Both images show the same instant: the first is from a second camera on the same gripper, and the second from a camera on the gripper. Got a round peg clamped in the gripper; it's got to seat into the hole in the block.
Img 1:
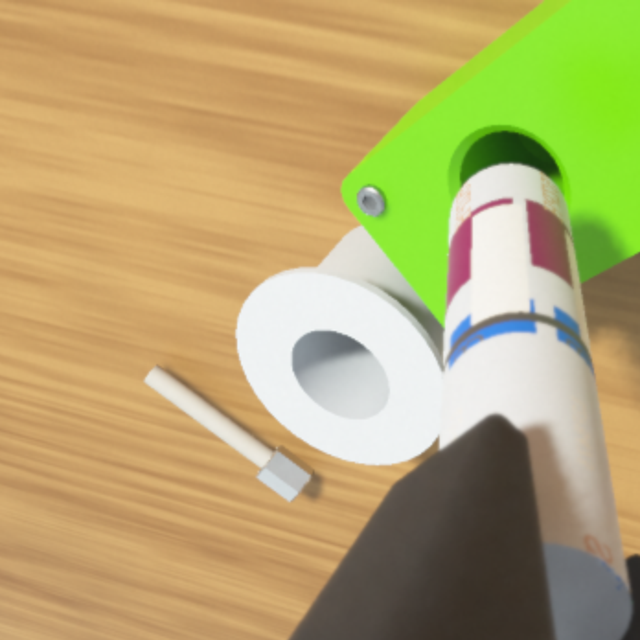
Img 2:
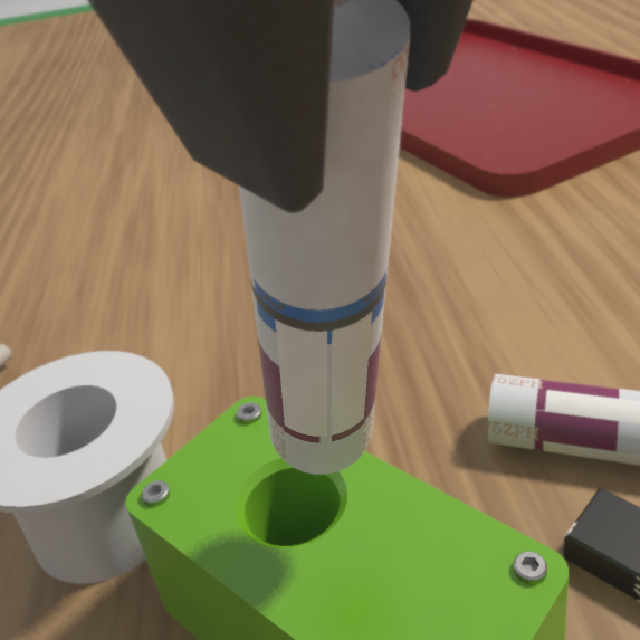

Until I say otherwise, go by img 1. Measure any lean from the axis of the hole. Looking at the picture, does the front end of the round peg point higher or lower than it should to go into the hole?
lower

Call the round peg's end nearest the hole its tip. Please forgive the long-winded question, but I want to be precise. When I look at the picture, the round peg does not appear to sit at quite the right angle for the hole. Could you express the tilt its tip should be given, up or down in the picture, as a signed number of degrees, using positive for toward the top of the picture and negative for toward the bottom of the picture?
+4°

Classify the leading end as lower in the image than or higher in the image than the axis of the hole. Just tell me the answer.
higher

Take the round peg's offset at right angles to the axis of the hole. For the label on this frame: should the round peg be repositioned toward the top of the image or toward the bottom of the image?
Bottom

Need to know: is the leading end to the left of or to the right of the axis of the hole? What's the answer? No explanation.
right

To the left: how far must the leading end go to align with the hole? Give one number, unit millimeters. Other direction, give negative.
8
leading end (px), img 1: x=509, y=223
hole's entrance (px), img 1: x=508, y=190
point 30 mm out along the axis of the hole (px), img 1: x=443, y=284
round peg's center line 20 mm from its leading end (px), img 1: x=513, y=294
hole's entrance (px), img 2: x=290, y=498
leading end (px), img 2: x=320, y=425
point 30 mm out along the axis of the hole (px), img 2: x=263, y=375
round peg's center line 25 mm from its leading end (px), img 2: x=319, y=338
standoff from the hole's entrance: 24 mm
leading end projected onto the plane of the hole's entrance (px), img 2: x=338, y=522
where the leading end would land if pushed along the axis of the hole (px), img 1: x=556, y=151
